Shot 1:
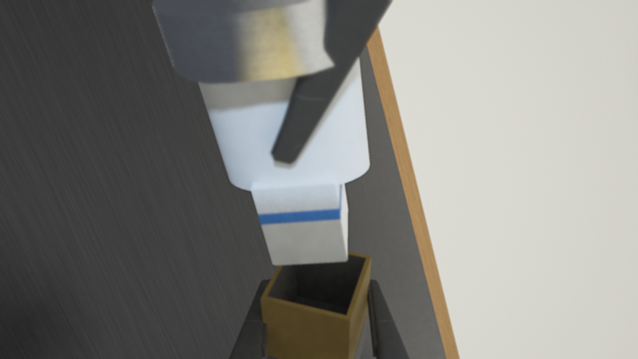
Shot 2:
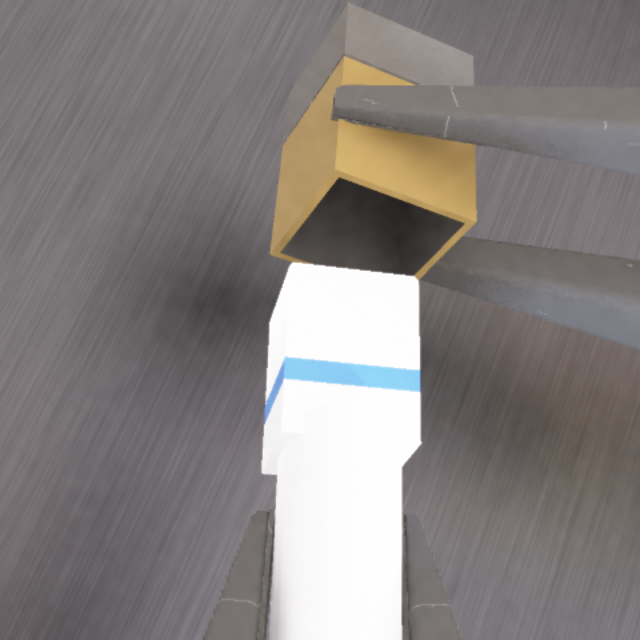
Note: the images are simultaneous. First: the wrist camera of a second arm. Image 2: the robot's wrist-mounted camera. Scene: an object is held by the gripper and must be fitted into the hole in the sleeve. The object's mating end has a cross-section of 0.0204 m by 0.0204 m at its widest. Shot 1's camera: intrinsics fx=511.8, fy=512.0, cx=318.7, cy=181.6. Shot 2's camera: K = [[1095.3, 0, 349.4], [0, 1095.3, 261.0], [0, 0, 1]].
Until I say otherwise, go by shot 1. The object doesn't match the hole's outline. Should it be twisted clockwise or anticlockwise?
clockwise

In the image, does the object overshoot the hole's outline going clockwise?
No.

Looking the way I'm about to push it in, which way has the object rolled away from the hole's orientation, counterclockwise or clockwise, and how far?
Counterclockwise, 14°.

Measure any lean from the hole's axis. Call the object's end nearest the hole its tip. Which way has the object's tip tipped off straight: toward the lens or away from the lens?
Away from the lens, by 3°.

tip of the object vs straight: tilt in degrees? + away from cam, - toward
+3°

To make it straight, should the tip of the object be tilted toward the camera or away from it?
The tip should be tilted 3° toward the camera.

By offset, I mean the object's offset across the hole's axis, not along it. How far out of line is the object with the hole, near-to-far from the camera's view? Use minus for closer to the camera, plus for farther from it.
+4 mm

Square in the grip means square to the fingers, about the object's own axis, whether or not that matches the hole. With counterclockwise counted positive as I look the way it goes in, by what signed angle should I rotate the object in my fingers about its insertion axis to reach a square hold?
11°

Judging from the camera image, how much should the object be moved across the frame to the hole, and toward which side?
2 mm toward the right

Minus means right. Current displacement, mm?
2 mm

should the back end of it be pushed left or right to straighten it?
right
